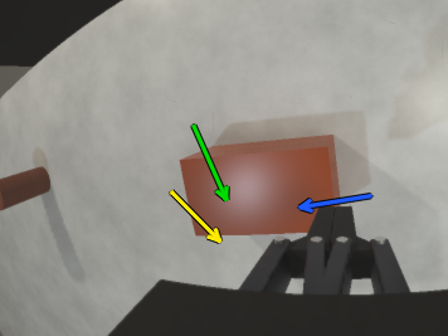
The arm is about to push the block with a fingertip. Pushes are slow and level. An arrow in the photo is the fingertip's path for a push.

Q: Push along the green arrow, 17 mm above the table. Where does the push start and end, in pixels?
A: From (193, 126) to (226, 198)

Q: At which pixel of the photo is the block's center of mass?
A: (265, 183)

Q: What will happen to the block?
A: It slides, and turns counterclockwise by about 45° (seen from above).
